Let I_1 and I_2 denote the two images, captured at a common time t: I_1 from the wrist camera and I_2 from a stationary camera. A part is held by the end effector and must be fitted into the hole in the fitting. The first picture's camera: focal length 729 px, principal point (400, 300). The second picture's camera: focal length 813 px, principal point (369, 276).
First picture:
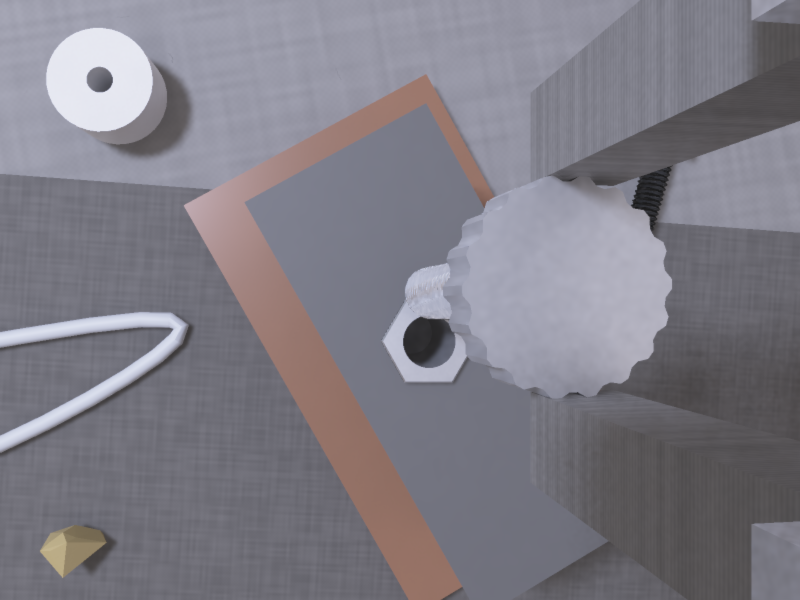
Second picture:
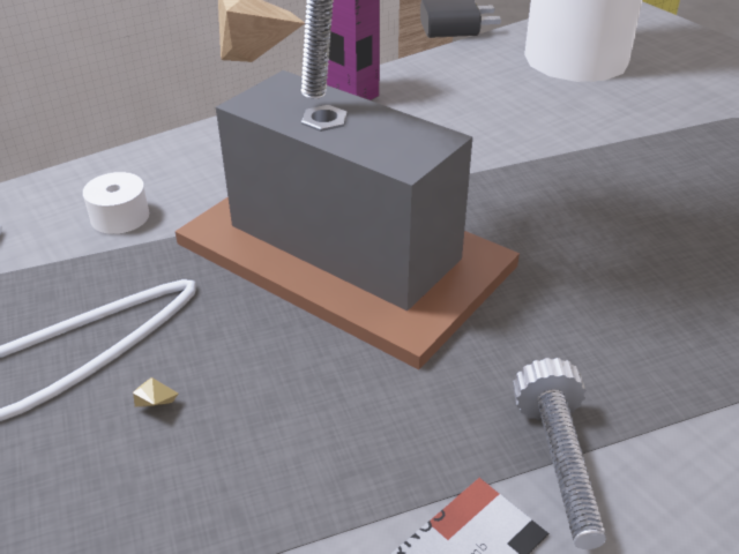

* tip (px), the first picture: (429, 292)
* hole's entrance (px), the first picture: (429, 341)
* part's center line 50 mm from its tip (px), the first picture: (502, 289)
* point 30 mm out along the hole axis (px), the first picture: (447, 350)
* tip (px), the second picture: (313, 93)
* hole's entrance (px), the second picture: (324, 115)
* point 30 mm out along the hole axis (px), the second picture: (321, 55)
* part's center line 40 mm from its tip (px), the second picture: (319, 10)
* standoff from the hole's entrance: 6 mm
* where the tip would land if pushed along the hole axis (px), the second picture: (314, 105)
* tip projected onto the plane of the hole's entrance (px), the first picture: (426, 292)
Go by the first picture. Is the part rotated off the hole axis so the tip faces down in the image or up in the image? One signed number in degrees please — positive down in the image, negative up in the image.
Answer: 0
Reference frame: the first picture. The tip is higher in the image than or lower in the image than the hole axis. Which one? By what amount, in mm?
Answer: higher, 12 mm
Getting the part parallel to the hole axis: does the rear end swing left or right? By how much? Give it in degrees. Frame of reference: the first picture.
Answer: left, 7°
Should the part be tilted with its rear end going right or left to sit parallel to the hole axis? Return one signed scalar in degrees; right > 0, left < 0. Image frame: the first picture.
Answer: -7
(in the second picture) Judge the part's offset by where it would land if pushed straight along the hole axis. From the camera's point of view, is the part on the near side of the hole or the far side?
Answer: The far side.
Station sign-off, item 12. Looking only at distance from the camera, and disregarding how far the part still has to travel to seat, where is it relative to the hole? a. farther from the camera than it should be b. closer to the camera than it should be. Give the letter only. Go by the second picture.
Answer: a
